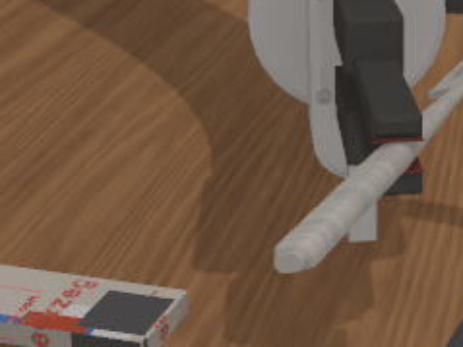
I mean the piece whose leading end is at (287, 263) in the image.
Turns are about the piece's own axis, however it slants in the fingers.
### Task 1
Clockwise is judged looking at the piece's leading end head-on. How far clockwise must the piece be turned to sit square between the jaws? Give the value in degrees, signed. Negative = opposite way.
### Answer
17
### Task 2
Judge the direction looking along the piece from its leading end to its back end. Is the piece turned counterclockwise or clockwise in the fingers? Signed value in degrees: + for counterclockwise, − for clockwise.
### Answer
17
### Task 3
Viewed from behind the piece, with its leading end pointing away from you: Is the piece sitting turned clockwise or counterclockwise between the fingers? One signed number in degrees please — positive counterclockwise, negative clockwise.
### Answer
-17
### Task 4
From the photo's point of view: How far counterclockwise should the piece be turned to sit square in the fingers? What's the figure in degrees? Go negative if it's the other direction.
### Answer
-17
